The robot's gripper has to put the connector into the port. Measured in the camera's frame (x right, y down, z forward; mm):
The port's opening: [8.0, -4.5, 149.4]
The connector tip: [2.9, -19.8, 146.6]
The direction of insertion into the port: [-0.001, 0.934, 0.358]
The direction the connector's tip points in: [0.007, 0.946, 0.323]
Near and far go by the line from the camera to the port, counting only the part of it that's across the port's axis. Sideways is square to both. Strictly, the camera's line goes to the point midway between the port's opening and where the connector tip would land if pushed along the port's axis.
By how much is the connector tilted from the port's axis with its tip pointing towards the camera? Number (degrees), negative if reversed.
2
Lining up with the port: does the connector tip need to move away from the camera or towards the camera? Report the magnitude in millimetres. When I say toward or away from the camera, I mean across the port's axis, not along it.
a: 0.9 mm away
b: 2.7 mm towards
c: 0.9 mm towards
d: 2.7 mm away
b
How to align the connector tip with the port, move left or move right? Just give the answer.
right
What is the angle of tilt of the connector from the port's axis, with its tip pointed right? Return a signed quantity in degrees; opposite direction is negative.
1
